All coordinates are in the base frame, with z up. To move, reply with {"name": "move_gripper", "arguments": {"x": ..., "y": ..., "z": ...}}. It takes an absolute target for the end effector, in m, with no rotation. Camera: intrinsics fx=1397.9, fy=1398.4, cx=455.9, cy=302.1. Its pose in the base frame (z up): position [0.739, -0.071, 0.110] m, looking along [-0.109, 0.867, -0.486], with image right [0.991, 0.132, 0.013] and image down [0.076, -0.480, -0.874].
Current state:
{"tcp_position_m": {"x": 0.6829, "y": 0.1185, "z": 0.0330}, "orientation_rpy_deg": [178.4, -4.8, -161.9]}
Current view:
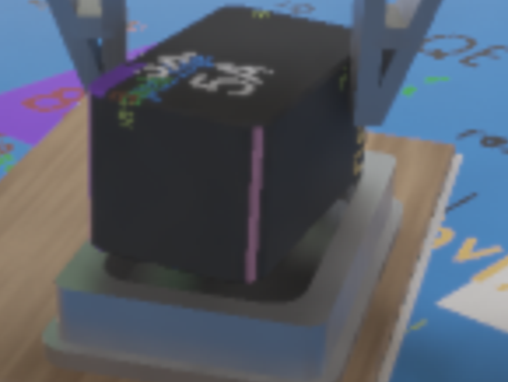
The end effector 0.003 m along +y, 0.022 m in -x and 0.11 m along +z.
{"name": "move_gripper", "arguments": {"x": 0.6609, "y": 0.1215, "z": 0.1430}}
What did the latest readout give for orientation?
[178.4, -4.8, -161.9]
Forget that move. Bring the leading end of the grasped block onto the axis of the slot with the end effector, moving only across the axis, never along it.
{"name": "move_gripper", "arguments": {"x": 0.6842, "y": 0.1186, "z": 0.0329}}
